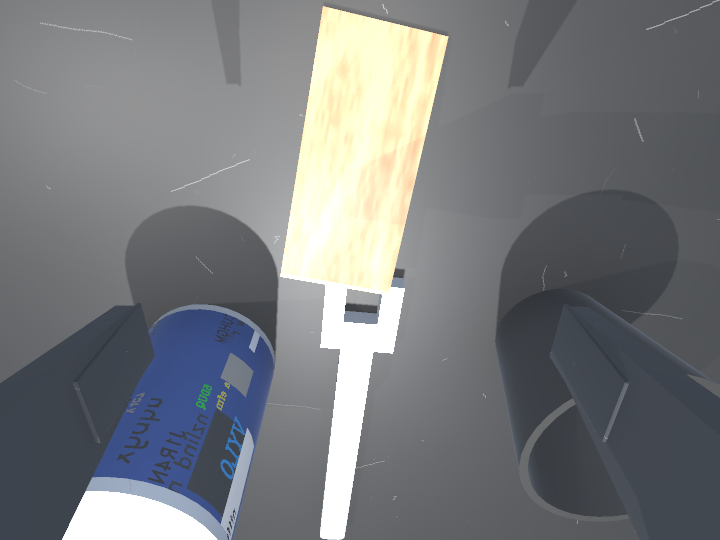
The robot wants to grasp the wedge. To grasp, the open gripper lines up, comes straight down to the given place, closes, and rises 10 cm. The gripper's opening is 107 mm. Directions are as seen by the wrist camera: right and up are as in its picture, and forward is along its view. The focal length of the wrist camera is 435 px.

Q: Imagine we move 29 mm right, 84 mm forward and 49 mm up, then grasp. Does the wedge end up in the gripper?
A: No.

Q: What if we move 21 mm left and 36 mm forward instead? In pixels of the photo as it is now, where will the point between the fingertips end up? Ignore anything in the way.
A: [293, 316]

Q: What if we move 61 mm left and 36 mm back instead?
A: [11, 358]

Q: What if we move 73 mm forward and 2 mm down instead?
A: [356, 311]
